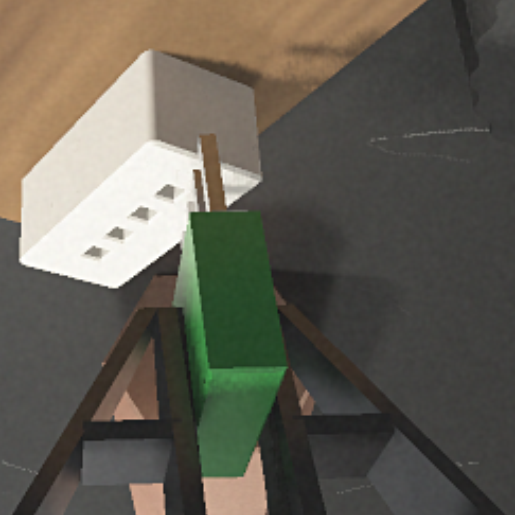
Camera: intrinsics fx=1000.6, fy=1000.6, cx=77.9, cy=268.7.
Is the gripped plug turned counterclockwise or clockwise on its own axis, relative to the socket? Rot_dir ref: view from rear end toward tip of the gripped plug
Counterclockwise
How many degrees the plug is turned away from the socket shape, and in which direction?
28° counterclockwise
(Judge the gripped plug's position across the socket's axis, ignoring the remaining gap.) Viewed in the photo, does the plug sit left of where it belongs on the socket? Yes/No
No
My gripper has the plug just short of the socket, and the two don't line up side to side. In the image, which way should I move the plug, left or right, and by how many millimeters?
Left, 6.9 mm
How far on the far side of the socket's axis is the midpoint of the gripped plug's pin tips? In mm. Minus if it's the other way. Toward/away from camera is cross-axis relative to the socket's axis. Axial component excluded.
-10.2
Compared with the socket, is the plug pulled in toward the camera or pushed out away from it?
Pulled in
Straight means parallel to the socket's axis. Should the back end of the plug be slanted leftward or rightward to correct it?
It should be slanted leftward.
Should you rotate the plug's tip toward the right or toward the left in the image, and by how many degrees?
Toward the right, 3°
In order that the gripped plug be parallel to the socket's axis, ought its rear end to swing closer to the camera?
No
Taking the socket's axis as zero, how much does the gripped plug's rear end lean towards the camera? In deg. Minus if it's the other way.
+6
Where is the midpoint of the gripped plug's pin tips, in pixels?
x=196, y=190
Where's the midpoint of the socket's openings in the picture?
x=132, y=225
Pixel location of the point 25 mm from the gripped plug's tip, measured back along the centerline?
x=227, y=417
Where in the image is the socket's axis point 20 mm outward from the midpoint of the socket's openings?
x=136, y=396
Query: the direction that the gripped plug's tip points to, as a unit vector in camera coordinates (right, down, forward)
[-0.04, -0.83, 0.56]
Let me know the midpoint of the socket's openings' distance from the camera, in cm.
11.1 cm
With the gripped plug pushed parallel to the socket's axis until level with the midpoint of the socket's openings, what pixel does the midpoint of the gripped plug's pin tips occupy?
x=195, y=172
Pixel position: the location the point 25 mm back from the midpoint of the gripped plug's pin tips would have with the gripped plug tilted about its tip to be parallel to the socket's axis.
x=211, y=430
